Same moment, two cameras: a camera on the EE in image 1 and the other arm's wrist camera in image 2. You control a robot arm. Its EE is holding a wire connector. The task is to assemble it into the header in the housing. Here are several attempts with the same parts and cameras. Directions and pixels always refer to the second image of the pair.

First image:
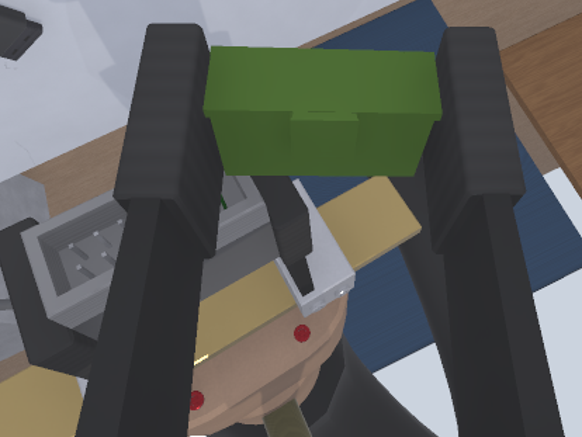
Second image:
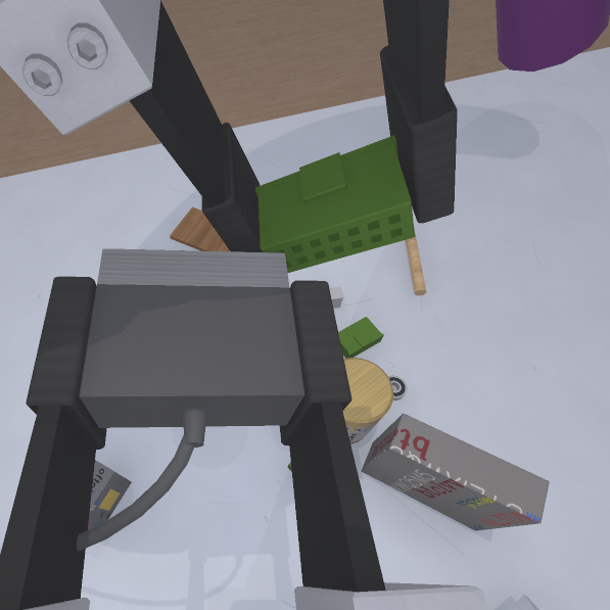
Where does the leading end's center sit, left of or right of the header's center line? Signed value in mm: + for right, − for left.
32
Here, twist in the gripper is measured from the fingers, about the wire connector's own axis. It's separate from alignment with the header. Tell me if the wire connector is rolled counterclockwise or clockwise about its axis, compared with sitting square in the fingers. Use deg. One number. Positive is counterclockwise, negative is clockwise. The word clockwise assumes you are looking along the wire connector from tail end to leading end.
0.0
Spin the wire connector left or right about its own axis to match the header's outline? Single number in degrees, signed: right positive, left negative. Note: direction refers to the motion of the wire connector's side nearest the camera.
29.7
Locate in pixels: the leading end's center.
(336,243)
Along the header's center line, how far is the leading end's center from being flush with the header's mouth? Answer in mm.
5 mm

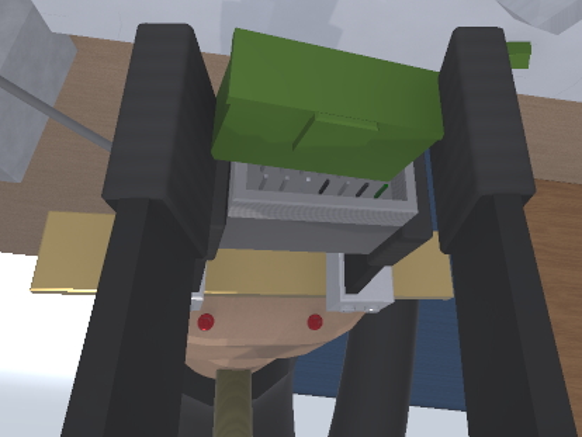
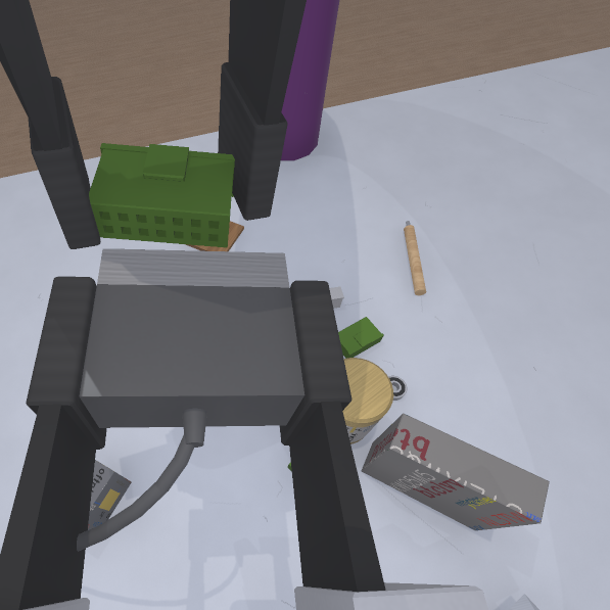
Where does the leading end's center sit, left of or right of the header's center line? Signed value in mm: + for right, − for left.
-8
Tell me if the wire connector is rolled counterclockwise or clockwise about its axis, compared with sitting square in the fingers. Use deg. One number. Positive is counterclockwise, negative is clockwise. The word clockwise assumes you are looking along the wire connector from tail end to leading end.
-0.1
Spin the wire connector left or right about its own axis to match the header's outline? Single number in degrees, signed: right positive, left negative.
0.7
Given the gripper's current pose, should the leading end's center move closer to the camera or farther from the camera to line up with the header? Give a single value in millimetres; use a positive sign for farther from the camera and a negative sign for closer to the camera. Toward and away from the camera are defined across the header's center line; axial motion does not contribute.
1
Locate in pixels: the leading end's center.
(160,227)
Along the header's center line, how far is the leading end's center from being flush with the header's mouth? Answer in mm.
13 mm

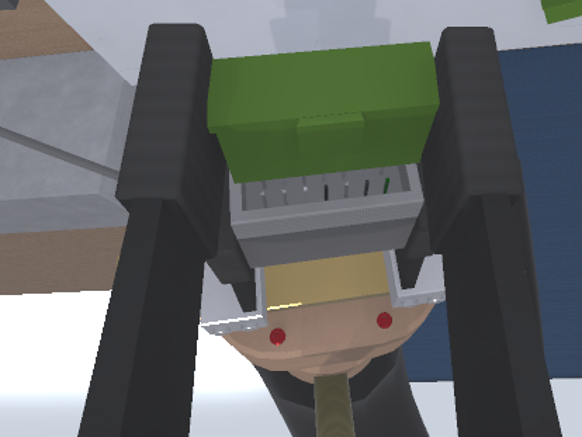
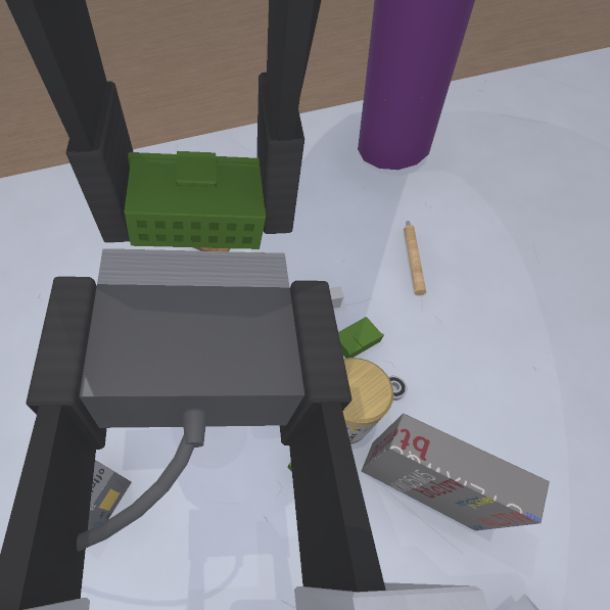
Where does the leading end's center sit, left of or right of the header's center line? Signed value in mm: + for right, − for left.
0
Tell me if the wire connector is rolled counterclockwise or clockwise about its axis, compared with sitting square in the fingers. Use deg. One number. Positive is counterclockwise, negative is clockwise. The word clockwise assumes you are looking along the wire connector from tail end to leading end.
6.5
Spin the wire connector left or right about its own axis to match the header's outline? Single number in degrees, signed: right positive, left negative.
0.0
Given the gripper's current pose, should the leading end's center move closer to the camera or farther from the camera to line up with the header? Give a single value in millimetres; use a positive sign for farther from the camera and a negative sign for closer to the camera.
0
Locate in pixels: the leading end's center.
(196,232)
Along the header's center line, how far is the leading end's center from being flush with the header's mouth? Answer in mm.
13 mm

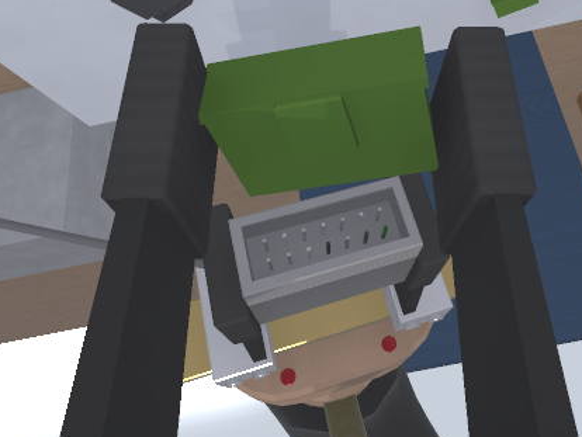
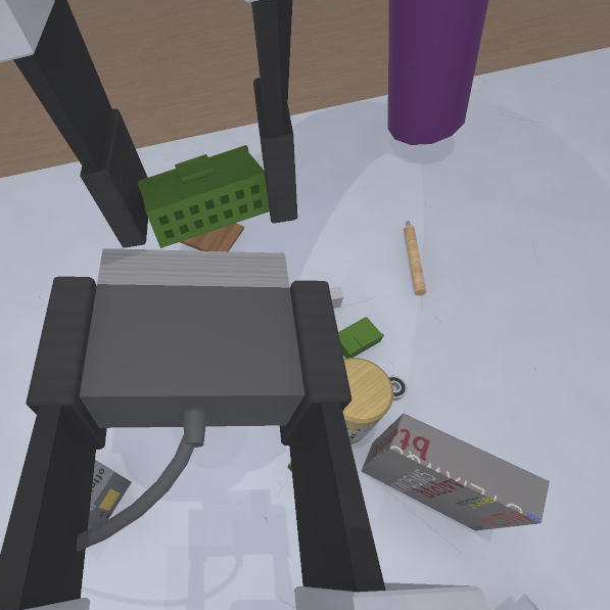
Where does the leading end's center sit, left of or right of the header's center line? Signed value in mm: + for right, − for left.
4
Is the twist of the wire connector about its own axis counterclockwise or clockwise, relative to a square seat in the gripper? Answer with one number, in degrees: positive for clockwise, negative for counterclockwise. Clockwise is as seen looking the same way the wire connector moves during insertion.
1.9
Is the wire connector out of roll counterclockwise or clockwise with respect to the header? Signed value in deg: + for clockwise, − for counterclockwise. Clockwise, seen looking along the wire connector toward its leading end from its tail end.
14.9
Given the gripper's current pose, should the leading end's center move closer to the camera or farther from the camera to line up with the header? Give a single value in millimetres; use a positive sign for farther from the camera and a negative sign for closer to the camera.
-4
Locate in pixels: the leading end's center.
(211,212)
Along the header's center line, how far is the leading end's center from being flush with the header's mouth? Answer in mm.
25 mm
